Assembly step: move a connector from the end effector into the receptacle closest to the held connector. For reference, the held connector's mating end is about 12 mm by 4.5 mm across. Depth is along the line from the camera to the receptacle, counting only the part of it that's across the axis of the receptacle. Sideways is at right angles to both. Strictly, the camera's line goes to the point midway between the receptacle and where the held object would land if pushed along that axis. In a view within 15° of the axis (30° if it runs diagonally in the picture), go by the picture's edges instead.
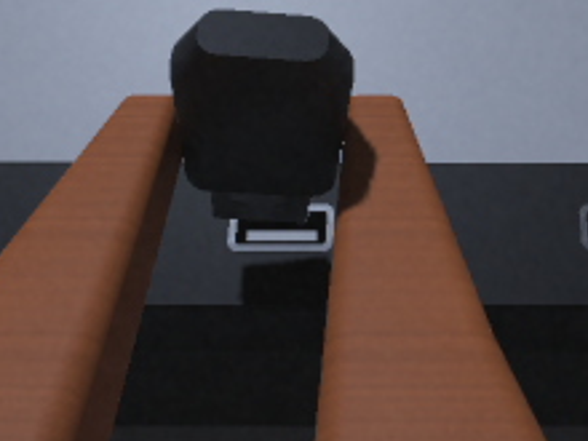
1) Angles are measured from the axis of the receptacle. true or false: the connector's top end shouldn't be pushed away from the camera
false
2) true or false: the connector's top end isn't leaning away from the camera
true
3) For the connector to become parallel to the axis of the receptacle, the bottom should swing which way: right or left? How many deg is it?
Right, 7.6°
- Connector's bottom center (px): [261, 204]
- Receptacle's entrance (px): [281, 227]
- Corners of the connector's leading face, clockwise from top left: [216, 185], [309, 191], [307, 223], [212, 218]
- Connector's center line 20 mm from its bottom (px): [262, 139]
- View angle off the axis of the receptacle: 22.0°
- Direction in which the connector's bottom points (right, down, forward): [-0.15, 0.51, 0.85]
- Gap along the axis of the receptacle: 8.6 mm
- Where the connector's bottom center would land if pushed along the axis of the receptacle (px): [270, 228]
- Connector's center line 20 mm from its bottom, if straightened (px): [236, 137]
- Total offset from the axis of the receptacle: 1.5 mm
